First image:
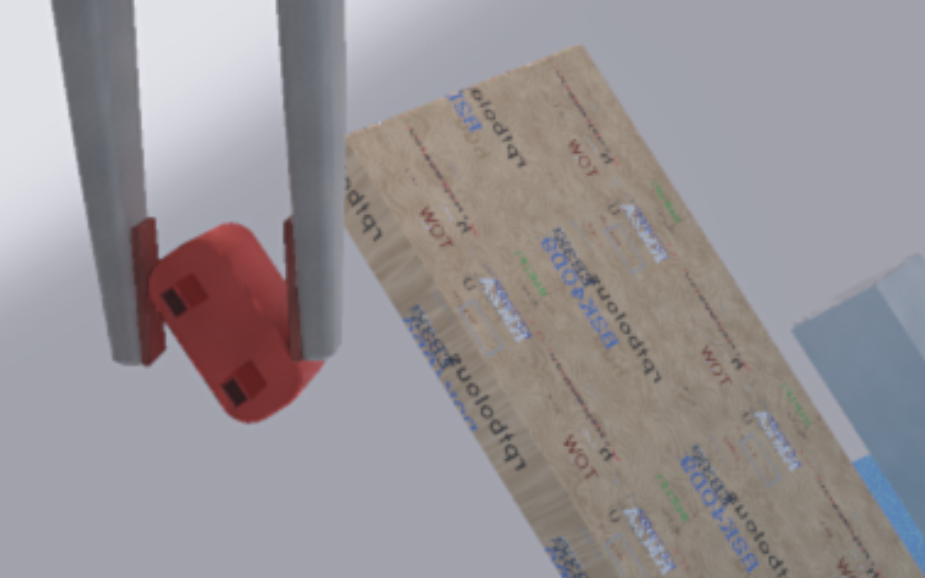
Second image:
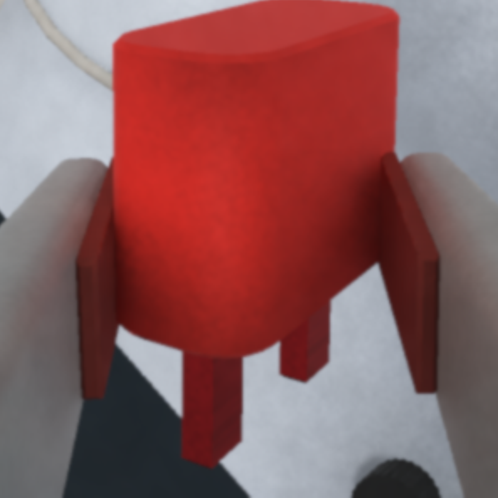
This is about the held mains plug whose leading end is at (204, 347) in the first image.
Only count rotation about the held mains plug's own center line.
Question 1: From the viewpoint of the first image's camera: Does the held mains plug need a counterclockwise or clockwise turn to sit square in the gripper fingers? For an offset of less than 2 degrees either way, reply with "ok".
clockwise

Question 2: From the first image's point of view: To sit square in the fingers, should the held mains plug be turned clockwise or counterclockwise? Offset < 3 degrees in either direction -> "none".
clockwise

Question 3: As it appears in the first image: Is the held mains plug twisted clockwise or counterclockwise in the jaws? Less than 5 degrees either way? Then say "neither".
counterclockwise

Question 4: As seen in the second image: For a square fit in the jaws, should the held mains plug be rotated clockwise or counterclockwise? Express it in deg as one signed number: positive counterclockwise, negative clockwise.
31.1
